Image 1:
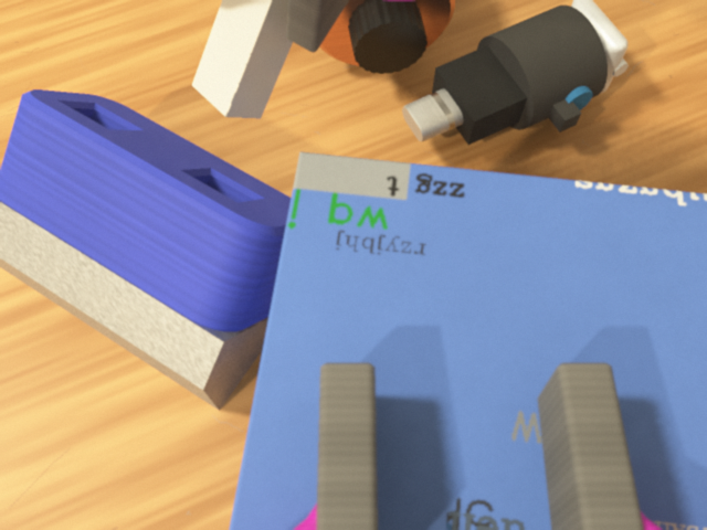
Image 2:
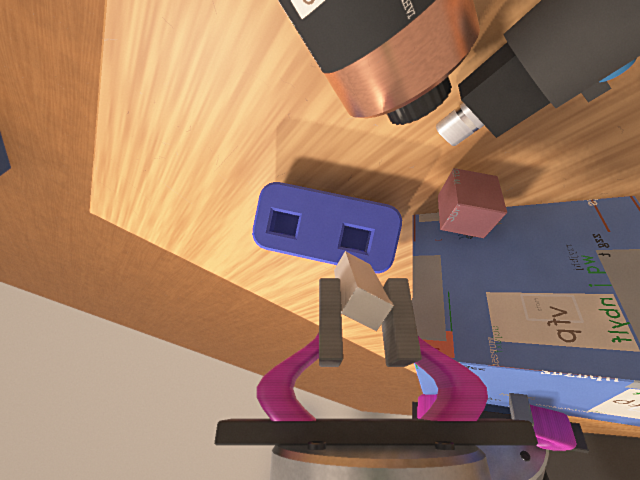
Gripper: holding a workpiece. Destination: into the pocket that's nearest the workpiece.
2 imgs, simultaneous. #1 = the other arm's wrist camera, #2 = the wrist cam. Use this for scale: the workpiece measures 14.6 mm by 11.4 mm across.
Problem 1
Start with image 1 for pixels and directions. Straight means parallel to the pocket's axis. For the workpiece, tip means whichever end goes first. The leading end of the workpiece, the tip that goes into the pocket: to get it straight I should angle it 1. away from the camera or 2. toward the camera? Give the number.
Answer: 2
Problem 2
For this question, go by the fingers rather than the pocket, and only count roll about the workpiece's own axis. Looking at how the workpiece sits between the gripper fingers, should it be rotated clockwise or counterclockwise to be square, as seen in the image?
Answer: Counterclockwise
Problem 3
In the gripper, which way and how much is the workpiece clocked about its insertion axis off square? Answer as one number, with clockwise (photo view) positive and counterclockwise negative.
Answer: 29°
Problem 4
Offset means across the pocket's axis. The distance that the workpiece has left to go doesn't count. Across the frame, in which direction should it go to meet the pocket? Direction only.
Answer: right
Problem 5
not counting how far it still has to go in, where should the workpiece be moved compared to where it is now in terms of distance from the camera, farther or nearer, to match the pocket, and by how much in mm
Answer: farther, 12.3 mm
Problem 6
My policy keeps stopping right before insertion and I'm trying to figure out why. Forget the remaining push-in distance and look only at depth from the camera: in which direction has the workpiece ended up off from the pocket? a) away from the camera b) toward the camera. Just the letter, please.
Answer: b
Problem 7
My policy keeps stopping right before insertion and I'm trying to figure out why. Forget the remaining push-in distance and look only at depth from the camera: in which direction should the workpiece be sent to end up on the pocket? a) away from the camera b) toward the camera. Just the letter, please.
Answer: a
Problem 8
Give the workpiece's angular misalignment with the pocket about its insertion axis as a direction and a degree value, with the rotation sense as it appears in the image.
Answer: clockwise 17 deg
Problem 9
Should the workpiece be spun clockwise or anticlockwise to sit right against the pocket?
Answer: anticlockwise
